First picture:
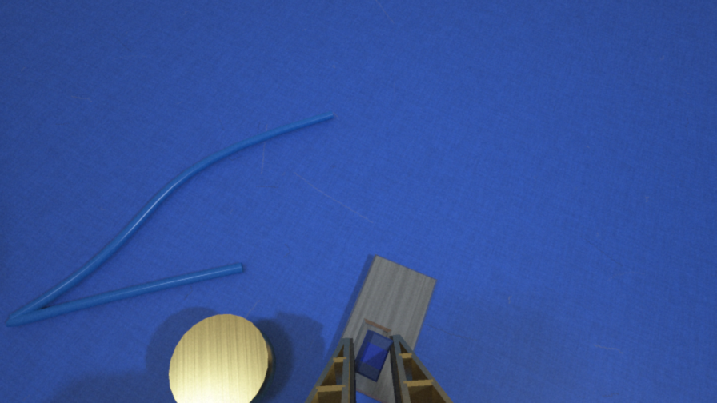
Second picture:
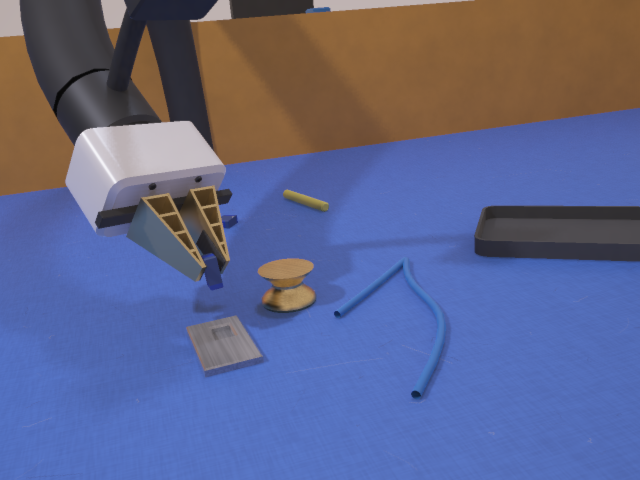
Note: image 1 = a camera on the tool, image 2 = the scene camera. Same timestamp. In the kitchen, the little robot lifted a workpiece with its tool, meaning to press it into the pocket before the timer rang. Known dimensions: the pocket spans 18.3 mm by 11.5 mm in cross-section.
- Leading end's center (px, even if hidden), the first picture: (369, 352)
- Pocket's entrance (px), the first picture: (369, 345)
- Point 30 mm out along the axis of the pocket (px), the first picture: (375, 337)
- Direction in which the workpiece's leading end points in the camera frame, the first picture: [-0.06, 0.31, 0.95]
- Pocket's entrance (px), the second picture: (222, 330)
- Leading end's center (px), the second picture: (215, 286)
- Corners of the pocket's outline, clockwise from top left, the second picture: (210, 327), (228, 323), (235, 334), (216, 339)
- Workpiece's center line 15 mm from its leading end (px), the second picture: (209, 263)
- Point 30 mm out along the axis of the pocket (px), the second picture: (216, 286)
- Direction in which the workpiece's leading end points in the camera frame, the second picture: [0.19, 0.96, 0.22]
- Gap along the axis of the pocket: 27.9 mm
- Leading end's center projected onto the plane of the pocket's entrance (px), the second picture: (221, 327)
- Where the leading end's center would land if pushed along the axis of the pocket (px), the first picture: (364, 357)
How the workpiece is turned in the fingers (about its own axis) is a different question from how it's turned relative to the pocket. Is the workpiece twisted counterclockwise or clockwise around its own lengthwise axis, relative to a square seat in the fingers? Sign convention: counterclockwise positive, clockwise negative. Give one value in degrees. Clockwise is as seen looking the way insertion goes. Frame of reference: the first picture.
-28
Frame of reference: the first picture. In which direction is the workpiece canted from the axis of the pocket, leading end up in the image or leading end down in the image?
Up
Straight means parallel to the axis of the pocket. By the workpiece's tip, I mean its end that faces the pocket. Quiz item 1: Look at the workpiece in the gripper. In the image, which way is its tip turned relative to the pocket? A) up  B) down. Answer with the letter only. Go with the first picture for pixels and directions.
A
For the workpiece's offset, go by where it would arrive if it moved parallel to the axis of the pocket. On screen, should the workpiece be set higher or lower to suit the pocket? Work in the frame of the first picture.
higher
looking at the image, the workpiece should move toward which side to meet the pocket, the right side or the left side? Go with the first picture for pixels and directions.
the right side
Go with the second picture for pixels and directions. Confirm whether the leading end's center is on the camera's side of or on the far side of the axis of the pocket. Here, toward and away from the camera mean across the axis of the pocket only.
Far side
